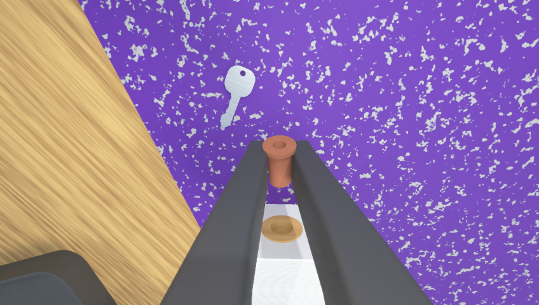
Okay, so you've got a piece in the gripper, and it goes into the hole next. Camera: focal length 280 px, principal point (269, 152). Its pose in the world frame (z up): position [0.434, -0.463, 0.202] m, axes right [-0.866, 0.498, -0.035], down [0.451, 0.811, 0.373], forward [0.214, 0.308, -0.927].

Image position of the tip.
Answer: (280, 179)
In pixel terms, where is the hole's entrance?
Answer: (281, 227)
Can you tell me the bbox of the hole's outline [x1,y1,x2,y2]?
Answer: [270, 220, 293, 234]
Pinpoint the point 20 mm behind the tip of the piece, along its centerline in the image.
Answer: (279, 147)
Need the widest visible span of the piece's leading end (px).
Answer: 23 px
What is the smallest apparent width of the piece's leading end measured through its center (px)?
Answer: 16 px
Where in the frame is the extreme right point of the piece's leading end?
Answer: (291, 179)
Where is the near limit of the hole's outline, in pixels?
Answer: (281, 234)
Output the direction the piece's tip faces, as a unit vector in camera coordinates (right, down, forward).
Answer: [0.04, 0.79, 0.61]
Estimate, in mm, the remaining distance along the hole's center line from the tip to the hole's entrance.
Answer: 28.4 mm
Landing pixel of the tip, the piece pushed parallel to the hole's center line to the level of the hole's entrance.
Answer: (279, 227)
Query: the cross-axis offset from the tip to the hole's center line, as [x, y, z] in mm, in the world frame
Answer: [-1.1, 0.6, 0.0]
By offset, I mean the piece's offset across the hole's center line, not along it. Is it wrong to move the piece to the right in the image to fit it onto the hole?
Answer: No
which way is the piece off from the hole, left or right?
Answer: left
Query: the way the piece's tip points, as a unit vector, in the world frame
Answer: [0.45, 0.85, -0.27]
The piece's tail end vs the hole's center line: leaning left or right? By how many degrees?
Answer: left, 1.7 degrees
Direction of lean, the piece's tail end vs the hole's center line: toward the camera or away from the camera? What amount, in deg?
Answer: toward, 15.9 degrees
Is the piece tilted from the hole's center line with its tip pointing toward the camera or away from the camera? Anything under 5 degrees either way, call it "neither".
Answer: away
